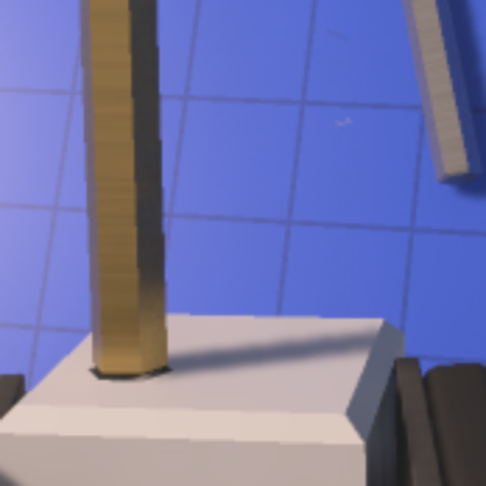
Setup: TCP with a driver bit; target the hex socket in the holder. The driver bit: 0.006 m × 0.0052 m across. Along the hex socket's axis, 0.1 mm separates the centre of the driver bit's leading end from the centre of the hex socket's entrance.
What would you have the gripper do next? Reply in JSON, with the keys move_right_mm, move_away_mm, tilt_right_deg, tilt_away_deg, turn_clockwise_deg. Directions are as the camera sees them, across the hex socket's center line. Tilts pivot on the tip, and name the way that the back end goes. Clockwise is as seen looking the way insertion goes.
{"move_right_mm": 0.0, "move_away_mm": 0.0, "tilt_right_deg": 0, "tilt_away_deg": 0, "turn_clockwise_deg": 0}
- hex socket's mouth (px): (130, 369)
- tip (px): (130, 368)
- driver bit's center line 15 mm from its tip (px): (123, 177)
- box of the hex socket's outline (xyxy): [89, 359, 171, 381]
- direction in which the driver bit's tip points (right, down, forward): [0.01, 0.99, 0.16]
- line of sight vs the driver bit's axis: 74°
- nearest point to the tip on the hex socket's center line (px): (130, 368)
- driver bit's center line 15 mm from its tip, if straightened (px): (123, 177)
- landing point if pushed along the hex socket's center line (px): (130, 369)
